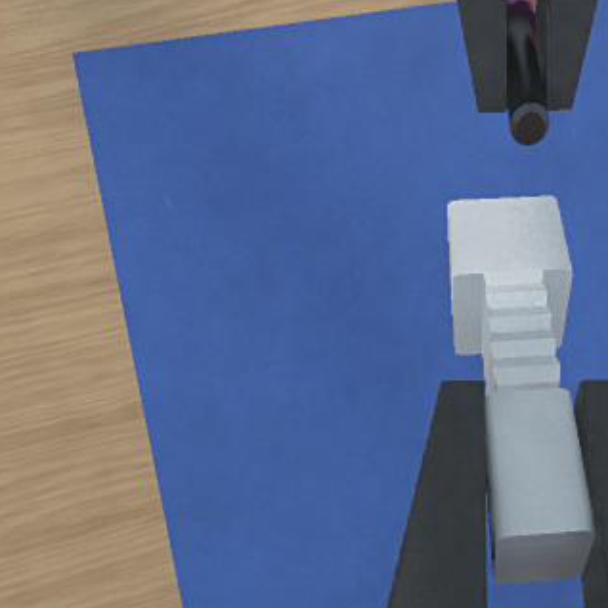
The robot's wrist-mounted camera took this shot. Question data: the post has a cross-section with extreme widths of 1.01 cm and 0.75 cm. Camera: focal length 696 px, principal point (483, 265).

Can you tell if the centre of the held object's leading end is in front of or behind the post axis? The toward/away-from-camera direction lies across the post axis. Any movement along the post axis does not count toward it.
behind

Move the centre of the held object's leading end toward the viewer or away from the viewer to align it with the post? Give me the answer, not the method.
toward

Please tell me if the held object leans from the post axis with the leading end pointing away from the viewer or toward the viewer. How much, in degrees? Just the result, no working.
2° away

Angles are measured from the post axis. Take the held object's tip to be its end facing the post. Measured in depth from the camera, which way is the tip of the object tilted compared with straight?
Away from the camera

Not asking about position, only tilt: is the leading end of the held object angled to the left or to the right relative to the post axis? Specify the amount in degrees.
1° left

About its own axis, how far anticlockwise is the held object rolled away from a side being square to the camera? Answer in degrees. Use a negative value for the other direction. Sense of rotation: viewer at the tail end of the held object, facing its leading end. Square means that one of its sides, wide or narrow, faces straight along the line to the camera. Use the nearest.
-7

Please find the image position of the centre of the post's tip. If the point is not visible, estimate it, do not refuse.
(530, 128)

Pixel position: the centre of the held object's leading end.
(500, 241)

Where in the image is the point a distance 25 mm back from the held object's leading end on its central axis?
(517, 366)

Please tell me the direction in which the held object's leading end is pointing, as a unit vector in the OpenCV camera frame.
[-0.08, -0.74, 0.66]

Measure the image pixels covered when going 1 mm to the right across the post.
5.4

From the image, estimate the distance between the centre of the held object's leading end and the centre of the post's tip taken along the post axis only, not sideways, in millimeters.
24

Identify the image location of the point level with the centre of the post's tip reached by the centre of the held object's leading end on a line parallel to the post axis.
(490, 145)

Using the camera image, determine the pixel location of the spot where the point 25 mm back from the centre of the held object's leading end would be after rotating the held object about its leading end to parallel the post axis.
(514, 369)
